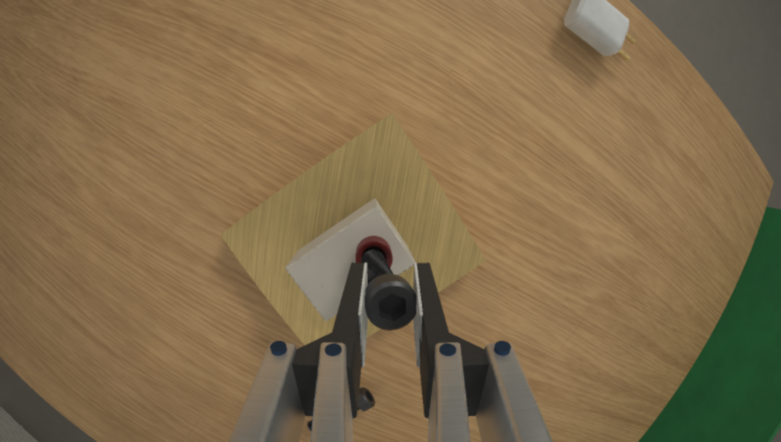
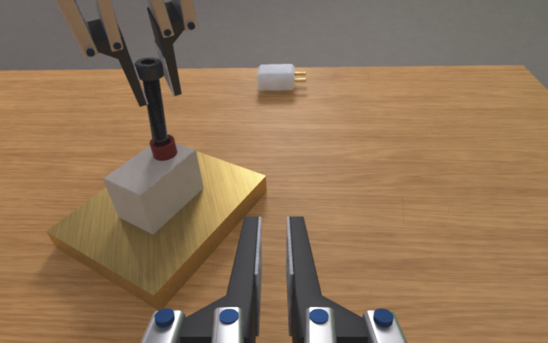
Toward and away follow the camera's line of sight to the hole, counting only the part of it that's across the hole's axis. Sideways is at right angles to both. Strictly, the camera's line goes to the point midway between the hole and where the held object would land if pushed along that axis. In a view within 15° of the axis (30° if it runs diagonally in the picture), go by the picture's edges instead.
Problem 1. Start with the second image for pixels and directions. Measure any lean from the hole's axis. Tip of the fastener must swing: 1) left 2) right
2
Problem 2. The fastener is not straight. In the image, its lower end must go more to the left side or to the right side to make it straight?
right
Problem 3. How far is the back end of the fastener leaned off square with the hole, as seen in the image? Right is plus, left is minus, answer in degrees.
5°
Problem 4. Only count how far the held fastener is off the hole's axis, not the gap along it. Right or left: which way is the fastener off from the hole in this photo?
It's off to the left.
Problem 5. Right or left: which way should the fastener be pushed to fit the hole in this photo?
It should be pushed to the right.
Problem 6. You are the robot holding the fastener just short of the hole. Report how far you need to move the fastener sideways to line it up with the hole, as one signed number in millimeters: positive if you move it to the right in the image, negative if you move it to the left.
+0.8 mm
